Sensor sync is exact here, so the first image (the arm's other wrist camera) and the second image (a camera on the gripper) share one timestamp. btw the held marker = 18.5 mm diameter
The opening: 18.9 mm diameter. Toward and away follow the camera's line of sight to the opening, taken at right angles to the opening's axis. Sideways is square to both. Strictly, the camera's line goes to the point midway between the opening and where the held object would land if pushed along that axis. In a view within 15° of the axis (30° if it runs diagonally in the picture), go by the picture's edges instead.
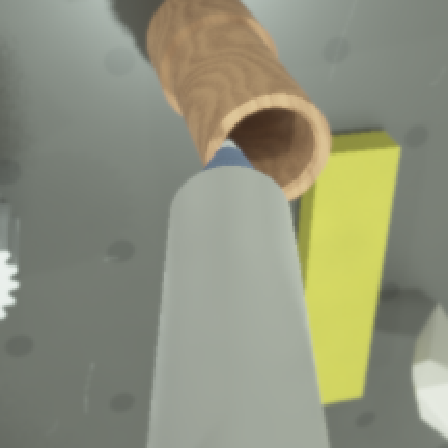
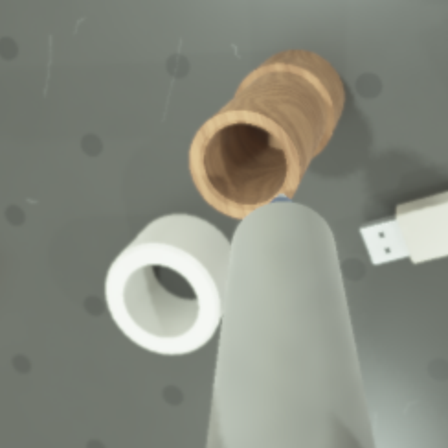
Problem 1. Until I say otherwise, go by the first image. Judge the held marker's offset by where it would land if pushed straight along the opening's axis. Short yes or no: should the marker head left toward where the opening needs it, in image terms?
No
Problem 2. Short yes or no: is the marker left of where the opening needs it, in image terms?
Yes
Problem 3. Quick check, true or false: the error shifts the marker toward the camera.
True
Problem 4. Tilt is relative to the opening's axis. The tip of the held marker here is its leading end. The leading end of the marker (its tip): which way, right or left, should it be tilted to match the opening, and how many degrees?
Left, 12°
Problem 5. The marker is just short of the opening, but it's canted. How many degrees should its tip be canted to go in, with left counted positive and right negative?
+12°
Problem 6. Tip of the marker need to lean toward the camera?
Yes
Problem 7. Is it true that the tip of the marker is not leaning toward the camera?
Yes
